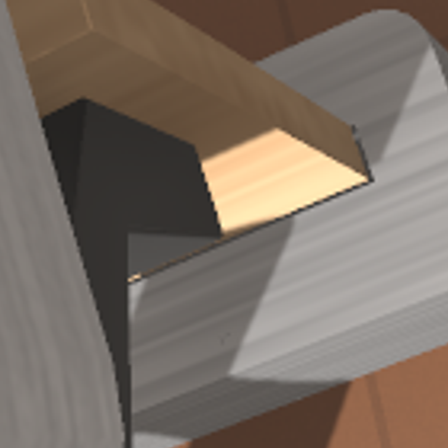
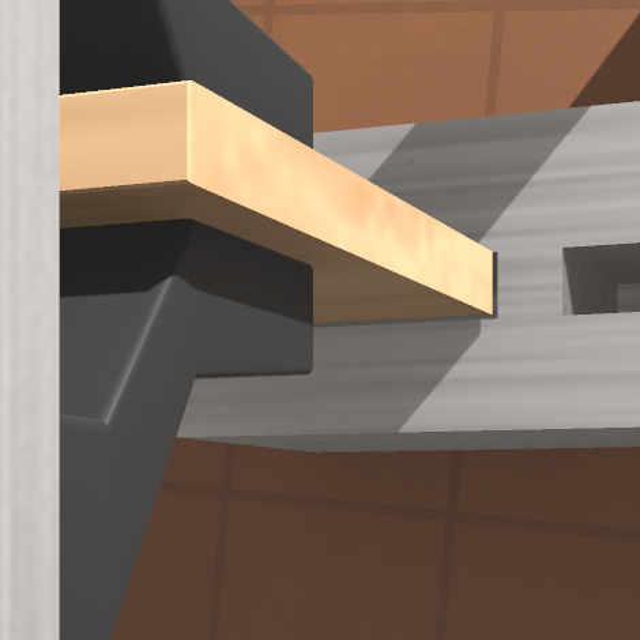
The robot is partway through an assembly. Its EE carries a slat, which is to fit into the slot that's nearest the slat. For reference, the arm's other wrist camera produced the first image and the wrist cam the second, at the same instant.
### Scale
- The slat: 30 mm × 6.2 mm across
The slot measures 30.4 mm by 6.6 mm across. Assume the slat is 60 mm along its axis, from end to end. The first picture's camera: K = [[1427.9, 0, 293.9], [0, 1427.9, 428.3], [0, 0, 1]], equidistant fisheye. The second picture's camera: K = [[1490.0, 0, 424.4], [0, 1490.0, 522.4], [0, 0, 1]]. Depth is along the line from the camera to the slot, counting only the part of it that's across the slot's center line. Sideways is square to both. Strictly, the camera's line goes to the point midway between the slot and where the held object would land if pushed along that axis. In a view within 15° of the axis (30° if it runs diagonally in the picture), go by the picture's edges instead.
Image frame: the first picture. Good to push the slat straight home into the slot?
Yes. It's lined up and straight, so guide it straight in.
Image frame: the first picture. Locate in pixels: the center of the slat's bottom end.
(232, 206)
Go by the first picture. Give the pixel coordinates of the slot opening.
(236, 207)
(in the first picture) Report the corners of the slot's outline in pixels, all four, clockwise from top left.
(107, 233), (354, 124), (374, 181), (124, 287)
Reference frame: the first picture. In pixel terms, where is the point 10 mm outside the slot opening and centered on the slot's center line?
(198, 193)
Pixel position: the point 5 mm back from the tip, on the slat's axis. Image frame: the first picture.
(213, 199)
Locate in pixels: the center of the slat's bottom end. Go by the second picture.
(350, 291)
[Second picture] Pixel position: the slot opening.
(354, 293)
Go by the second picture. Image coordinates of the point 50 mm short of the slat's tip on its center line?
(70, 186)
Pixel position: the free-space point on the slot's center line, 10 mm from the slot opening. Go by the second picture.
(313, 278)
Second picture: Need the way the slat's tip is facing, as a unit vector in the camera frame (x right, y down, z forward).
[0.34, 0.00, 0.94]
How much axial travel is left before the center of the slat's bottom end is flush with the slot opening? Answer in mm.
1.0 mm
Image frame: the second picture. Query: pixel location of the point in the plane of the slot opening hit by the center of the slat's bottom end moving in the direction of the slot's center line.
(354, 292)
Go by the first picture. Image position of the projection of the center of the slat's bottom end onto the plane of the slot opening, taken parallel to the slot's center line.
(236, 208)
